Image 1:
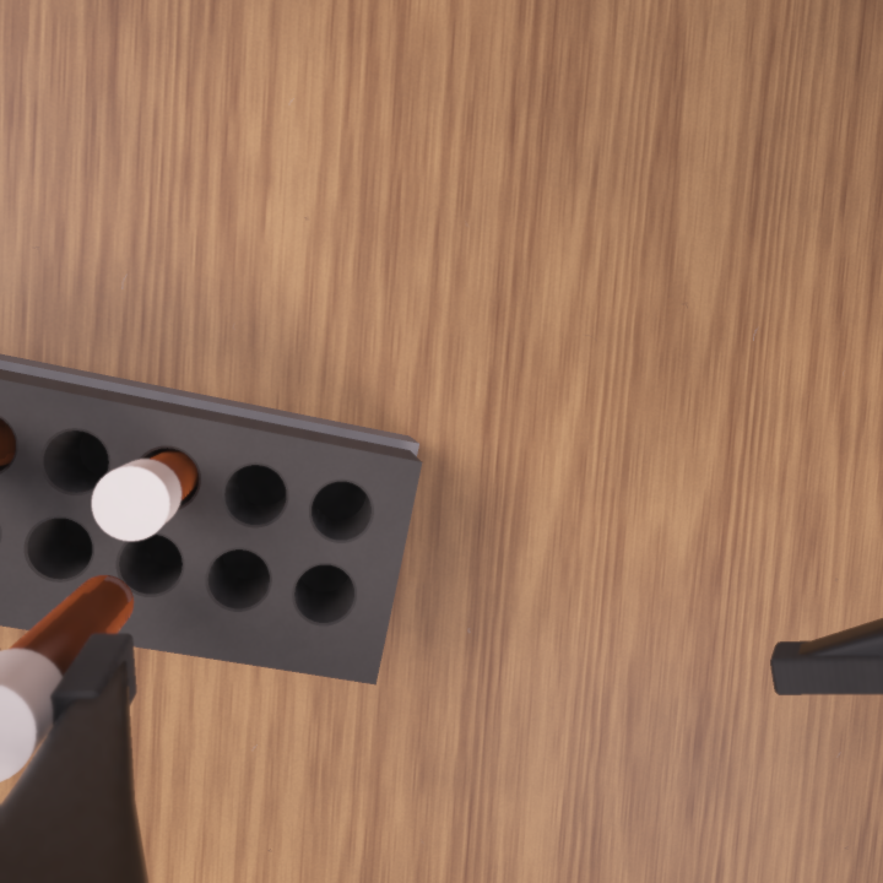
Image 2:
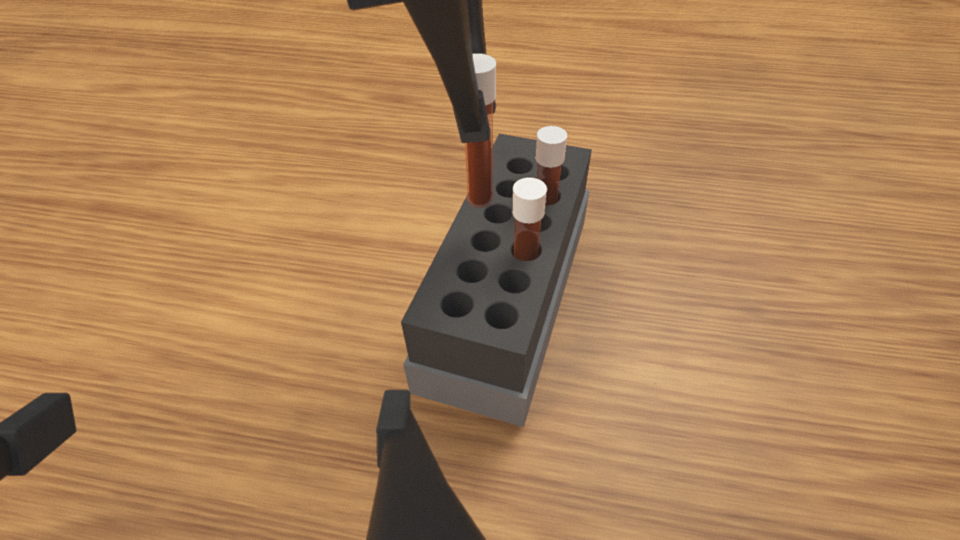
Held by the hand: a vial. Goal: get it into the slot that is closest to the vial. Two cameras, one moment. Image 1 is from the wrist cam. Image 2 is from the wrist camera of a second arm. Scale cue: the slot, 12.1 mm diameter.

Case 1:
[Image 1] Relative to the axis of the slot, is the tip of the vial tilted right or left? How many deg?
0 degrees
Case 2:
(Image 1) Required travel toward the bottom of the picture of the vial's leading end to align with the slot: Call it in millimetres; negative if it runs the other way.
-2
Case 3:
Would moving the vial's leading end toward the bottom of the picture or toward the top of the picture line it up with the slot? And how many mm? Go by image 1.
Up, 2 mm
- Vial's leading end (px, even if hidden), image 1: (105, 601)
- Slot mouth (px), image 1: (150, 564)
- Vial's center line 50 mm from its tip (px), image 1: (2, 709)
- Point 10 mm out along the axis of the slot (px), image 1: (139, 576)
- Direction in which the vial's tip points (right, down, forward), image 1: [-0.14, -0.08, 0.99]
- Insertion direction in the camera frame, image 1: [-0.13, -0.08, 0.99]
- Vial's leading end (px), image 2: (480, 200)
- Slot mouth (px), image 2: (485, 240)
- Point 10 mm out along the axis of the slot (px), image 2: (485, 222)
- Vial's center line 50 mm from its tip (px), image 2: (477, 84)
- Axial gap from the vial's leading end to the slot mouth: 18 mm
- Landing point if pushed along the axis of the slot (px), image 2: (481, 233)
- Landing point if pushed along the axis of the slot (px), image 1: (128, 577)
